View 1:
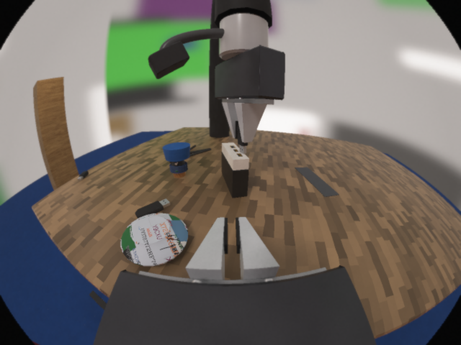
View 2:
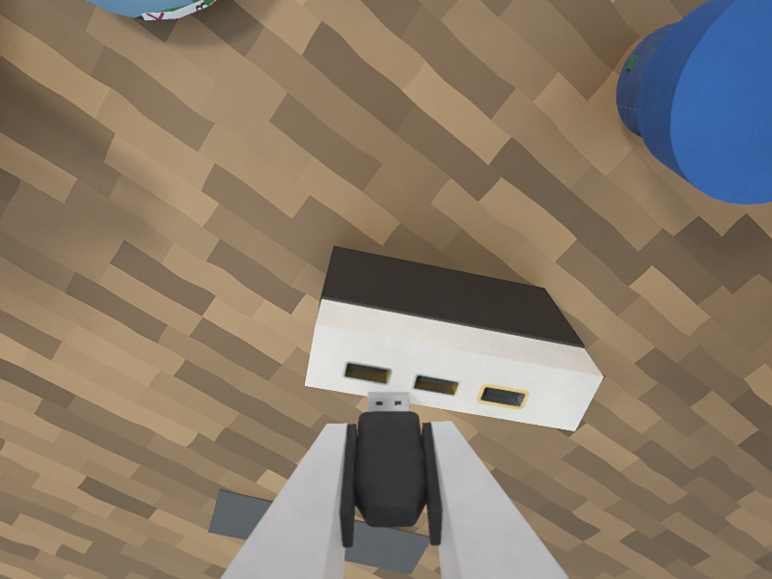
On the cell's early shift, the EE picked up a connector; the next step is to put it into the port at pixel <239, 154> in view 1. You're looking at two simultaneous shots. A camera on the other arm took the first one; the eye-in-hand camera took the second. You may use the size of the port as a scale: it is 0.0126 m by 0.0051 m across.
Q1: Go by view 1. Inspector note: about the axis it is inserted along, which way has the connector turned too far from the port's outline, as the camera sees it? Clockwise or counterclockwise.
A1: counterclockwise
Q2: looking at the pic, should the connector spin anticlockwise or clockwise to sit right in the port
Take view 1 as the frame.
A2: clockwise
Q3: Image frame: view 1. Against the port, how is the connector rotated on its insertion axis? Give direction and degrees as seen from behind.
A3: Anticlockwise 13°
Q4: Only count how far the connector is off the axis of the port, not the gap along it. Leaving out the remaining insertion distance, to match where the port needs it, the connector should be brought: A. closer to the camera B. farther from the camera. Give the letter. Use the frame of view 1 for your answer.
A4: A
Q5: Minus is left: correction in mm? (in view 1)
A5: -5 mm
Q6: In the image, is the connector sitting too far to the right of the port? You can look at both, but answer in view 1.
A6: Yes
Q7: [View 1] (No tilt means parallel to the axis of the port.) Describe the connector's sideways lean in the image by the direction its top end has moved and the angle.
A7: Left, 3°
